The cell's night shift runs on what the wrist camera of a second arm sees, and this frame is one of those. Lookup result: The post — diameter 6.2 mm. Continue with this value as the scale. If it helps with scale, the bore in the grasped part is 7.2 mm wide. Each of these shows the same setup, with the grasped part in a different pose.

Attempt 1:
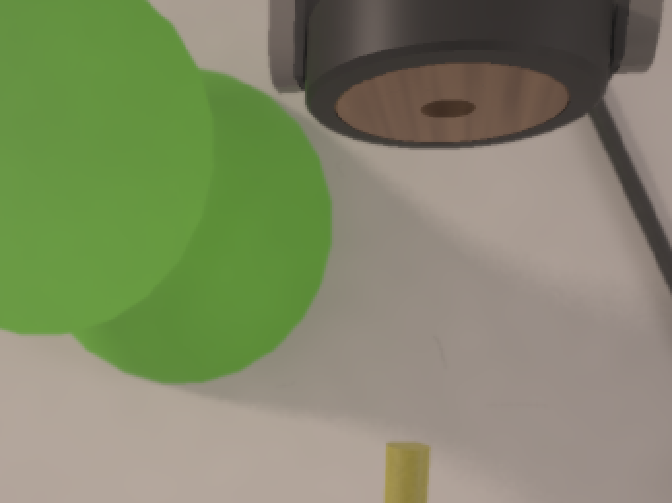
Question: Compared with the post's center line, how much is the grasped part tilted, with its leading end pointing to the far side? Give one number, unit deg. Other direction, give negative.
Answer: -3
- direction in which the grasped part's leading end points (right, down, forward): [-0.04, 1.00, 0.06]

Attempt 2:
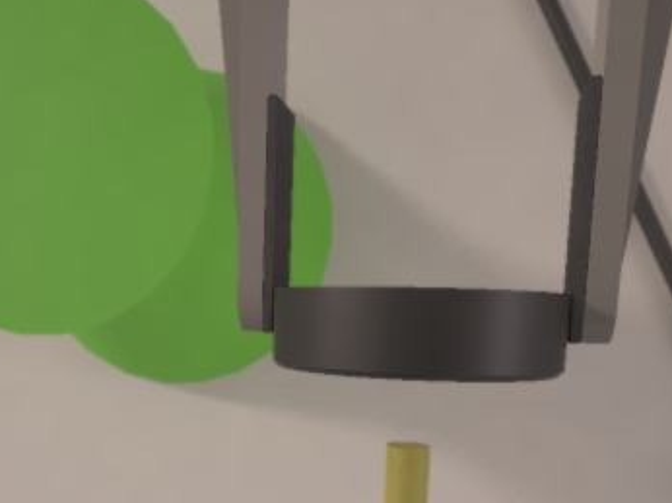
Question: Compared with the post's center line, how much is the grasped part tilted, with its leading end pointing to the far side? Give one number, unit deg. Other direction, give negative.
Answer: 0
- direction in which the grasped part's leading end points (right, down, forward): [-0.03, 0.99, 0.12]
